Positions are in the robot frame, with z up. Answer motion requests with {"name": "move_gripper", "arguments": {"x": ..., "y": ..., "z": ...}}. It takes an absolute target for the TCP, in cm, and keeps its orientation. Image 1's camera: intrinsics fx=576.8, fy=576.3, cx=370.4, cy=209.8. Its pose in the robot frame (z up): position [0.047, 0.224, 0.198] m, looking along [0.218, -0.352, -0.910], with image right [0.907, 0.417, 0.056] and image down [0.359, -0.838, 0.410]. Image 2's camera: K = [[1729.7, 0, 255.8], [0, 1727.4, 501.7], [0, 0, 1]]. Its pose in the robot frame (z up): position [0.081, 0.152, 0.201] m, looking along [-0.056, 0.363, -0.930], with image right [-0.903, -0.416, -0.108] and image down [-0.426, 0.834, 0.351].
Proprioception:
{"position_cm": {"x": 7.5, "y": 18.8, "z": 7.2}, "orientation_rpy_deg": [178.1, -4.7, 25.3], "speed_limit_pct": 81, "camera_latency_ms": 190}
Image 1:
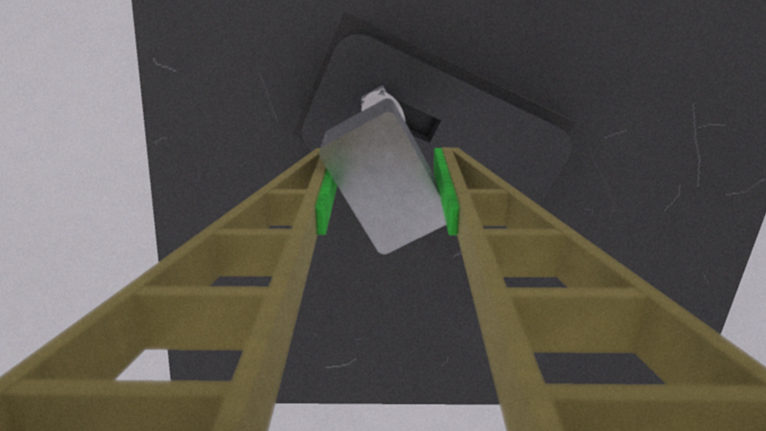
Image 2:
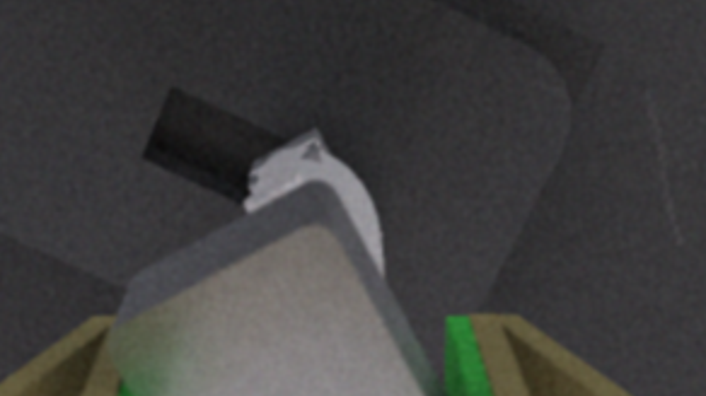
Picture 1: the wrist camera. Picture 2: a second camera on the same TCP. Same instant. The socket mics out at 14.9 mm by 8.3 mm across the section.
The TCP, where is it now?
{"x": 7.5, "y": 18.8, "z": 7.2}
